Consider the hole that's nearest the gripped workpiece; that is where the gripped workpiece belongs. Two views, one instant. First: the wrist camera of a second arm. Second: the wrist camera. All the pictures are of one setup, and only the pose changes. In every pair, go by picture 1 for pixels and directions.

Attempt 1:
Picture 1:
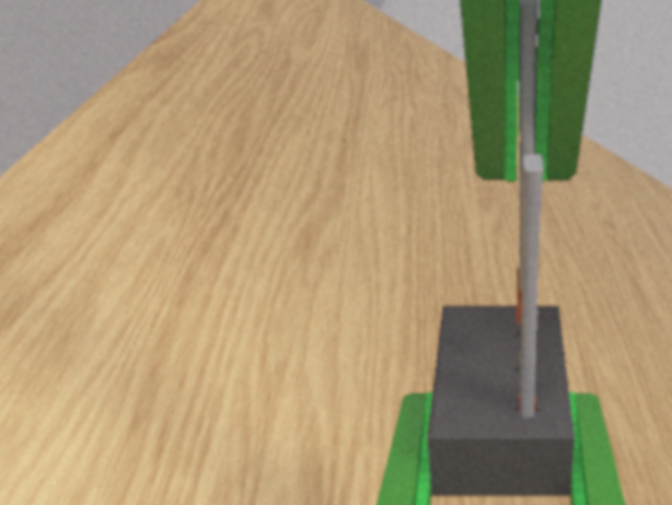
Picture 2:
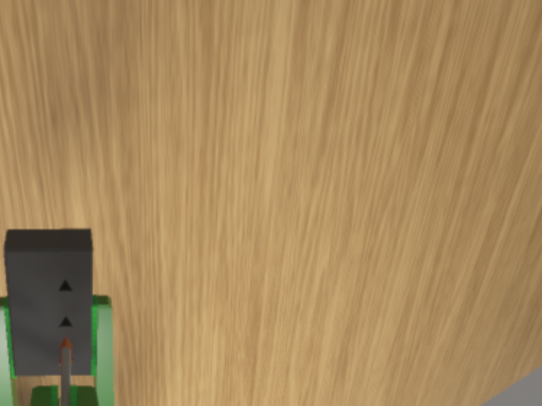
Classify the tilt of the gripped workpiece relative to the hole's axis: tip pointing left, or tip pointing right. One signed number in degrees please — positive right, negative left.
1
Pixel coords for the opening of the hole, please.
(524, 366)
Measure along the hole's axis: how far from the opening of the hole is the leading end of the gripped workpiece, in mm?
11.5 mm

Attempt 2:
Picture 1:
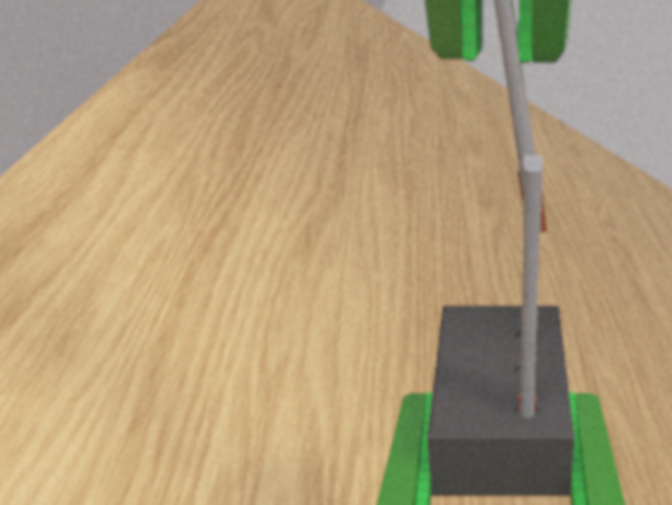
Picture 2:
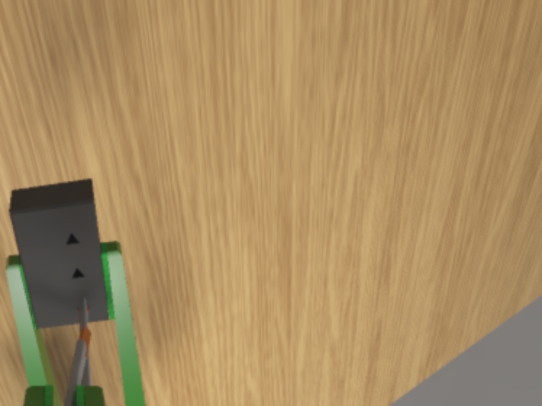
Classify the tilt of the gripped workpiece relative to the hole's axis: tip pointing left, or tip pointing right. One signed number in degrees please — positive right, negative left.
9
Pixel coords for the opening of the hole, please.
(524, 366)
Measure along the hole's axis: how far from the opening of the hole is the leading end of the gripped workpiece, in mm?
31.4 mm

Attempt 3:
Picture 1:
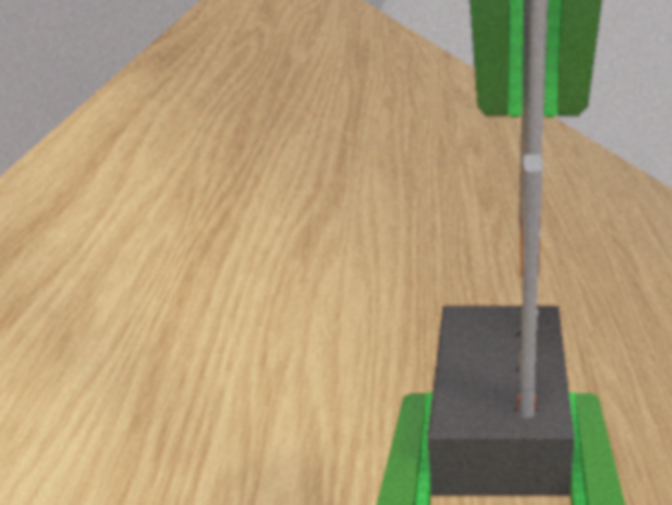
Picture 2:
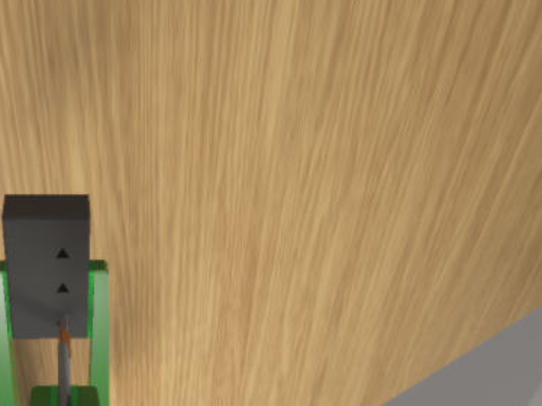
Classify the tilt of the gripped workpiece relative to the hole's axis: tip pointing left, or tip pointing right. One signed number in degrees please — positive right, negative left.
0
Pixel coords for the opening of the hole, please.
(524, 366)
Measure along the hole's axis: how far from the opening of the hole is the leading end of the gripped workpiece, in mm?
22.6 mm
